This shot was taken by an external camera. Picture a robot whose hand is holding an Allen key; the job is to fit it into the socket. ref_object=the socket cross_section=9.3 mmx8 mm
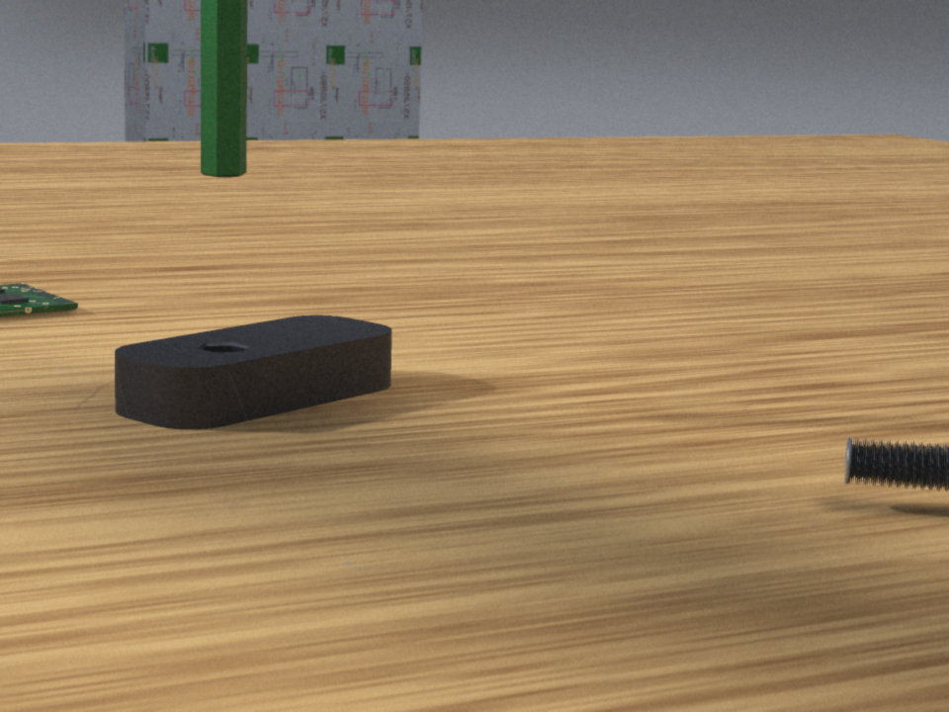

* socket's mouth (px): (223, 347)
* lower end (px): (223, 175)
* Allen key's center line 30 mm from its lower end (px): (224, 13)
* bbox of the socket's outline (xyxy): [200, 342, 246, 351]
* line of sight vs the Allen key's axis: 84 degrees
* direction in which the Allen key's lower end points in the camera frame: [-0.03, 0.98, 0.20]
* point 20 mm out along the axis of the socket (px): (224, 244)
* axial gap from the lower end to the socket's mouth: 33.0 mm
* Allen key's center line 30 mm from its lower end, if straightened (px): (224, 13)
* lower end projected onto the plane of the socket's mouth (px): (222, 347)
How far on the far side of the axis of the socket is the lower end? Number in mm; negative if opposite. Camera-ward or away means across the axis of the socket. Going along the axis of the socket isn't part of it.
0.1
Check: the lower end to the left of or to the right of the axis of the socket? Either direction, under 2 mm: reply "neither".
neither
